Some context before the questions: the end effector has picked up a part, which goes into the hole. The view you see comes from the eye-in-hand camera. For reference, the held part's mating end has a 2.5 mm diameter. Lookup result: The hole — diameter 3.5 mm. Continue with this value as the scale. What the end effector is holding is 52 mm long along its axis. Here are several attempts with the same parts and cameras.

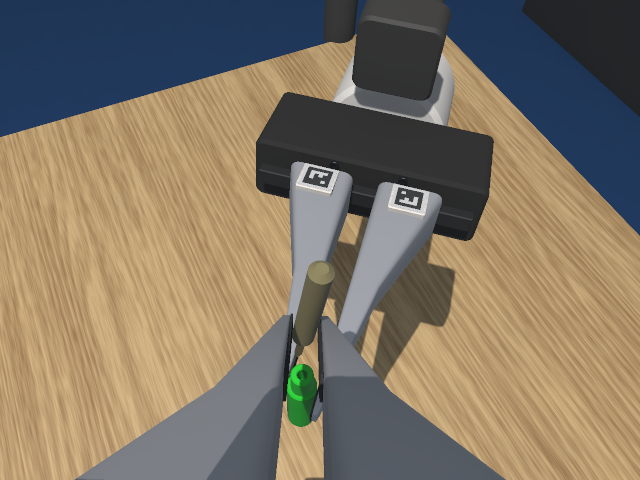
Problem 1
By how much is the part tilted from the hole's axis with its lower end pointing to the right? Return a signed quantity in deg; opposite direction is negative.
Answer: -6
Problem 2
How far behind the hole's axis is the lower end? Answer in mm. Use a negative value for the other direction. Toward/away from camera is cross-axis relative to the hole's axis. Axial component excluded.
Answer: -2.9
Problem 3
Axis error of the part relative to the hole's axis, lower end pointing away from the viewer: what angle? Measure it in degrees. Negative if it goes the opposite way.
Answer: 0
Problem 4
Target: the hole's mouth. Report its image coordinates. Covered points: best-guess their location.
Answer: x=302, y=374
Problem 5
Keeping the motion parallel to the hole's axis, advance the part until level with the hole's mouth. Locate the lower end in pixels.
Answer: x=296, y=382

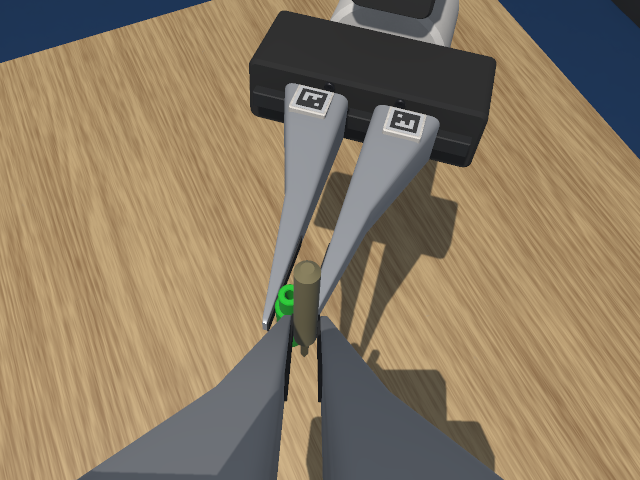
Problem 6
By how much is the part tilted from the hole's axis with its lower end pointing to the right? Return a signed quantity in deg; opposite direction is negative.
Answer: -1
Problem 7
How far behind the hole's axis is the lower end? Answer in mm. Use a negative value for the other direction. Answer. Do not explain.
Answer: -25.2
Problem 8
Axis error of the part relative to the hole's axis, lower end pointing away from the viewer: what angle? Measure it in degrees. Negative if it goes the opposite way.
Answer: -6
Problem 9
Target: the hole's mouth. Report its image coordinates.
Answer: x=289, y=294
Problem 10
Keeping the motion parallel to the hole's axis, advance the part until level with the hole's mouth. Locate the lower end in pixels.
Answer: x=304, y=366
